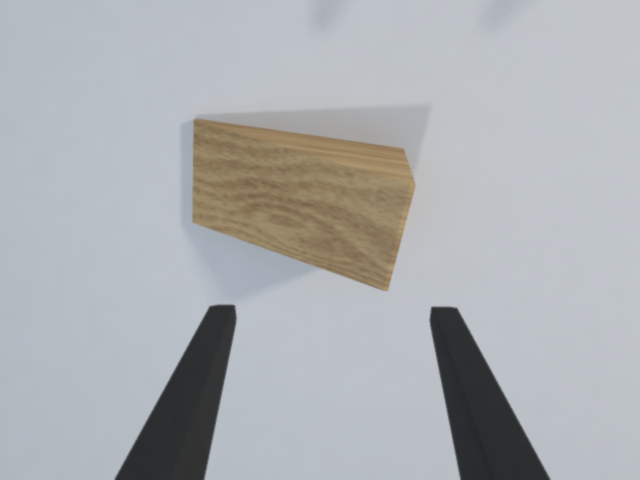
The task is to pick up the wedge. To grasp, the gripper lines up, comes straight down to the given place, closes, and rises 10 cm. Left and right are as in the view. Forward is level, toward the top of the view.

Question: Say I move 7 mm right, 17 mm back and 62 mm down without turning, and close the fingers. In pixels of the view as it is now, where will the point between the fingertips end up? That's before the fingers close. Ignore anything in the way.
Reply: (351, 243)

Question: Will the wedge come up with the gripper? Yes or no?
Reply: No

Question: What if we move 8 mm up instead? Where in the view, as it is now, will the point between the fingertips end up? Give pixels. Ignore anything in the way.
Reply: (332, 334)

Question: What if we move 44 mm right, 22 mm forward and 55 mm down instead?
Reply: (472, 152)

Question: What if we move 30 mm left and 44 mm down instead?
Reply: (241, 225)

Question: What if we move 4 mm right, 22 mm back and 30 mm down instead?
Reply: (345, 306)

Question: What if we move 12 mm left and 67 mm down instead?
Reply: (300, 195)

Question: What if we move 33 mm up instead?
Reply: (332, 418)

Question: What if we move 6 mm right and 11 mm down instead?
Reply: (354, 286)

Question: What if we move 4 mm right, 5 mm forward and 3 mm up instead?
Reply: (350, 304)
